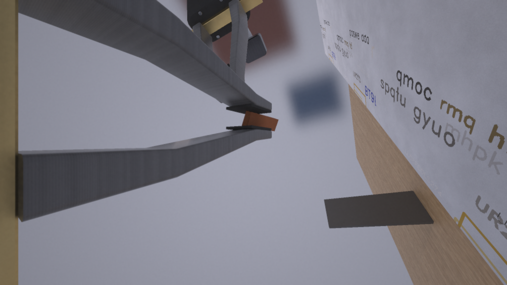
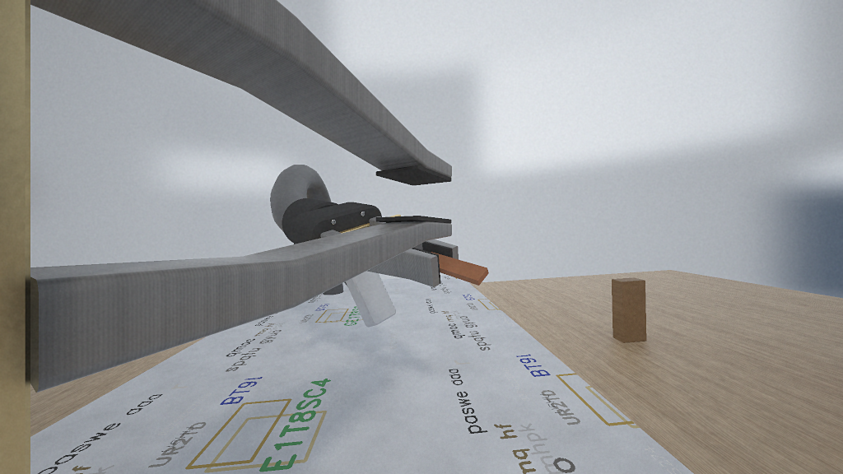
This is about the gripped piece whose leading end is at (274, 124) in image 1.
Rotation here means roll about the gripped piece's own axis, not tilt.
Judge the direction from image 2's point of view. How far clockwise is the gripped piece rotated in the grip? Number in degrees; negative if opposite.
-21
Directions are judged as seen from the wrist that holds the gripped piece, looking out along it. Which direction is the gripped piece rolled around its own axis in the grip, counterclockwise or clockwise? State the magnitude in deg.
21° clockwise
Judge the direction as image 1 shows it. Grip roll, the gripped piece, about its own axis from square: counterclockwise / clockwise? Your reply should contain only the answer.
Clockwise
